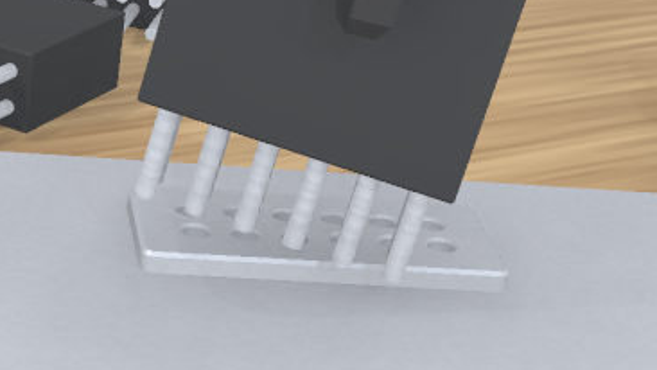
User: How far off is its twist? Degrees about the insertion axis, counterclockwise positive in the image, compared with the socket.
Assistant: -17
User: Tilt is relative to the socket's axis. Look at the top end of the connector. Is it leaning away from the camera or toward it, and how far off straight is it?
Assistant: Away from the camera, 3 degrees
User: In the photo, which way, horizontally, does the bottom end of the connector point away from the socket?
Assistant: Left
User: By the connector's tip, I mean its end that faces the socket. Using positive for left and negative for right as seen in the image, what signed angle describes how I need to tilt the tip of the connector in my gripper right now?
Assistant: -9°
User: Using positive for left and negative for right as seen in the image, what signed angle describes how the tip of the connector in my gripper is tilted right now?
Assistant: 9°
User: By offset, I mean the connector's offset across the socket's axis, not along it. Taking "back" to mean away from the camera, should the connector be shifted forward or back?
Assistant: back
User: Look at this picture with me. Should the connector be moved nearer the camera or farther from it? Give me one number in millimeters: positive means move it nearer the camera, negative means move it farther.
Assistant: -7.5 mm
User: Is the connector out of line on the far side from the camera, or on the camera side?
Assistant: On the camera side, 7.5 mm.
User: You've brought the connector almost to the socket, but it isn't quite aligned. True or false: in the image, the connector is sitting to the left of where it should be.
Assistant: True
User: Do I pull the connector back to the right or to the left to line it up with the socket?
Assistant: right
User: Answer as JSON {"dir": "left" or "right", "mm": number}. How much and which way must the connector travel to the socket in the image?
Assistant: {"dir": "right", "mm": 4.5}
